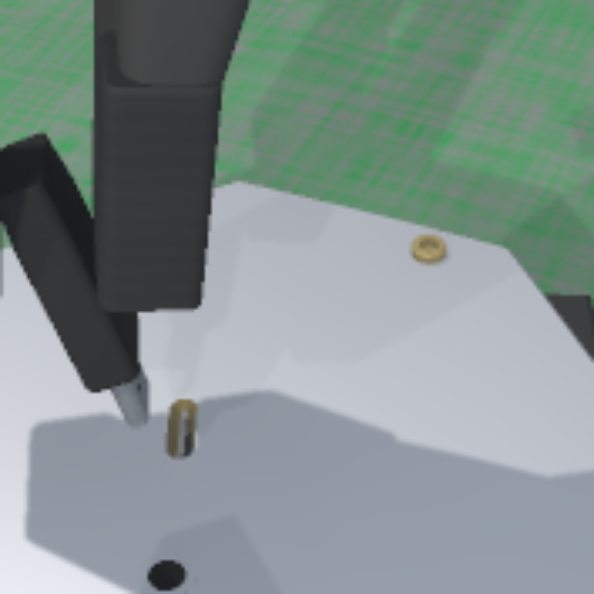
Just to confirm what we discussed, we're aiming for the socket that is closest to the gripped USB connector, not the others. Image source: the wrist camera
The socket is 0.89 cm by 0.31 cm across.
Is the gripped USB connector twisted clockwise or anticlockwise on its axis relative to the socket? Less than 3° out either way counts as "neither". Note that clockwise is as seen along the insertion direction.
anticlockwise
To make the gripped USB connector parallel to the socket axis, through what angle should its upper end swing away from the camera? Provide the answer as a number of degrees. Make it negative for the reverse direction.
-10.3
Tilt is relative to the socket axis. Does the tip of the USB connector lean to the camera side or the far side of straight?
It leans to the camera side, by 10.3°.
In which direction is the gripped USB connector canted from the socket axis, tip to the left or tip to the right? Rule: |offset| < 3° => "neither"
right
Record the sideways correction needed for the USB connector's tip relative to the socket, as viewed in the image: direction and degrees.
Left, 13.8°
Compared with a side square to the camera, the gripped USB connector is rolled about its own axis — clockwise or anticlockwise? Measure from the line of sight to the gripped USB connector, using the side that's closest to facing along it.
clockwise
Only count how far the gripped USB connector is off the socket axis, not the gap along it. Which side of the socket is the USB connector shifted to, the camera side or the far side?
The camera side, 2.1 mm.
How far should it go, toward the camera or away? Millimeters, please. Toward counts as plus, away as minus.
-2.1 mm
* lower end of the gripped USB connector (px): (139, 404)
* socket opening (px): (181, 428)
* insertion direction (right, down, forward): [0.16, 0.60, 0.78]
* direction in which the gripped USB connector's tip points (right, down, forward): [0.40, 0.67, 0.62]
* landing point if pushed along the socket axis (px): (146, 447)
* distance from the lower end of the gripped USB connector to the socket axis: 4.6 mm
